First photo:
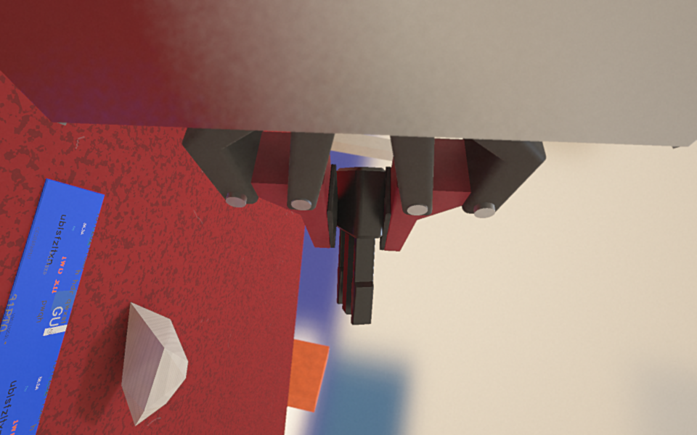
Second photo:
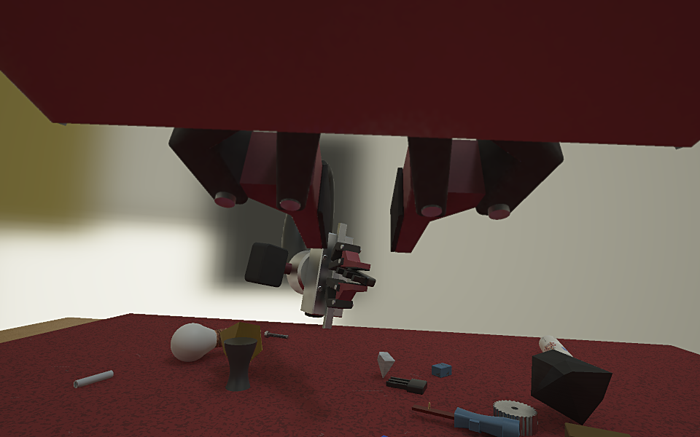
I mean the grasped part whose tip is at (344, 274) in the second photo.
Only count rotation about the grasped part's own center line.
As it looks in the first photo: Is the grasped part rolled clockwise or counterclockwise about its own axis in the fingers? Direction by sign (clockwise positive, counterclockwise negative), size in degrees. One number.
-17

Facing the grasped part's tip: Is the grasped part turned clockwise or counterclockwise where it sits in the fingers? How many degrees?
17 degrees clockwise
